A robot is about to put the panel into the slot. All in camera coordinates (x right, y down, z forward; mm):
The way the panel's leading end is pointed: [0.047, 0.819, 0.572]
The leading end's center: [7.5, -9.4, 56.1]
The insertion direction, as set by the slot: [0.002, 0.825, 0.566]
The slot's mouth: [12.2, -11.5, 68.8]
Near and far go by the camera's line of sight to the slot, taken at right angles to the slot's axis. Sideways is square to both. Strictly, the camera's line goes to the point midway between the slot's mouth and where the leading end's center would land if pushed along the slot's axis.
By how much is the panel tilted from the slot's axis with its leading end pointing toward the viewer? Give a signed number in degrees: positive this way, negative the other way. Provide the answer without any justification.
-1

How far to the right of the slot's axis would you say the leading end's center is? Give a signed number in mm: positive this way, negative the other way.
-3

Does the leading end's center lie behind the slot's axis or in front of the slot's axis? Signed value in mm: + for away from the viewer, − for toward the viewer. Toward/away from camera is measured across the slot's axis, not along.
-12

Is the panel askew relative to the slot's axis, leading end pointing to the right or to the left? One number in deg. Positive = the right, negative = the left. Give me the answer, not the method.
2
